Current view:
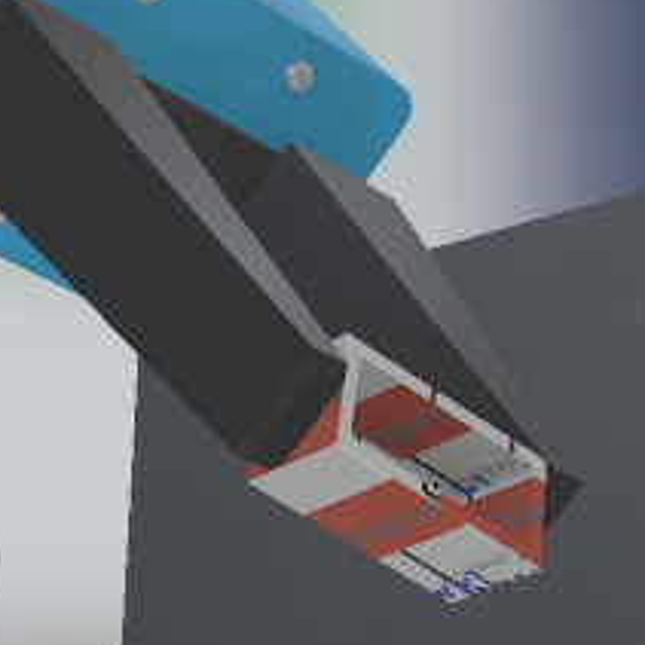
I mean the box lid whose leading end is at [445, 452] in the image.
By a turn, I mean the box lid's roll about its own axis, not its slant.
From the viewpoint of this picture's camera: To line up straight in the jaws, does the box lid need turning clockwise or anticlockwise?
Anticlockwise
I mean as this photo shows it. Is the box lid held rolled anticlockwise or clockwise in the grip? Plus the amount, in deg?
6.8 degrees clockwise
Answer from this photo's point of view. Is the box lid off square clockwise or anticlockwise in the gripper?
Clockwise
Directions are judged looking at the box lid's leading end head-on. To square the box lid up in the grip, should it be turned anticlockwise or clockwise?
Anticlockwise
